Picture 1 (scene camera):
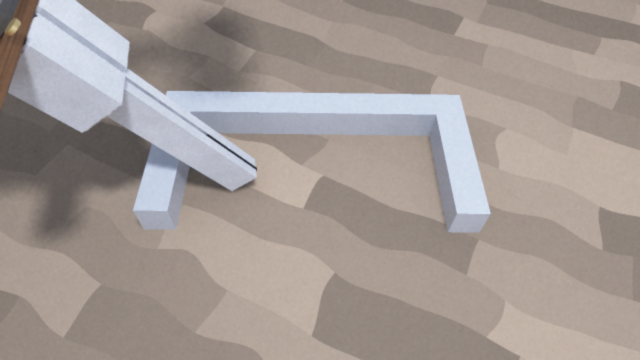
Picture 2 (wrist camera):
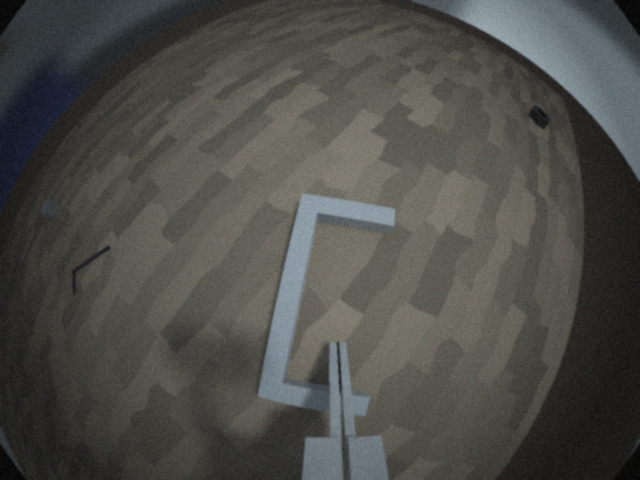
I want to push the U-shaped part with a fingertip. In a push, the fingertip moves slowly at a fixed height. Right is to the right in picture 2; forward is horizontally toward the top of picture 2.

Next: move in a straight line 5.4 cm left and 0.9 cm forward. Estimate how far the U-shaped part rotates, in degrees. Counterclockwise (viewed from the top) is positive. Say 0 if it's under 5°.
-15
